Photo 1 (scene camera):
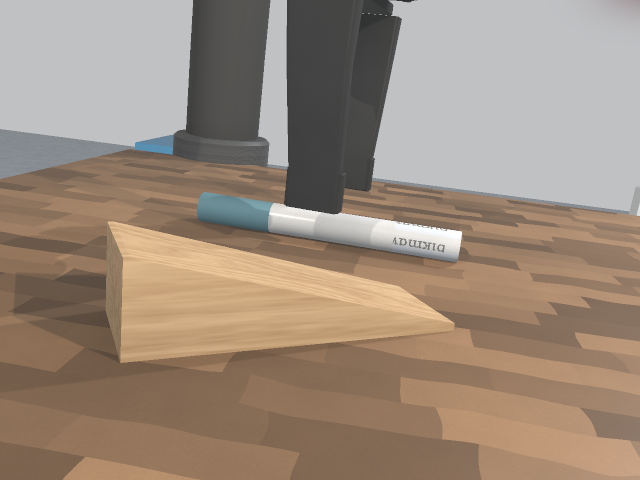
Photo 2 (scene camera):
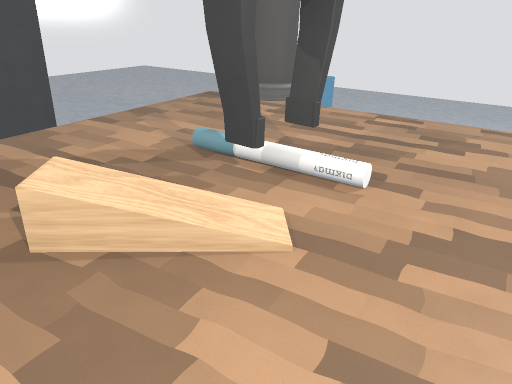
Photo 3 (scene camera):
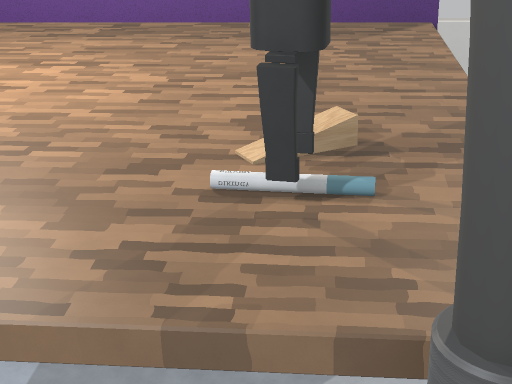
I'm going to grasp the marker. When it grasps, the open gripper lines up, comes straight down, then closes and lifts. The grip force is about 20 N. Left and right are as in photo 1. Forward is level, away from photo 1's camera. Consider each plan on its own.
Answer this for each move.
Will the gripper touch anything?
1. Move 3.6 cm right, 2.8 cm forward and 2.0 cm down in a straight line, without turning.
Yes
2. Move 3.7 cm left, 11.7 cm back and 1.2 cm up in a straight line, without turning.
No
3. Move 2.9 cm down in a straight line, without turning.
Yes
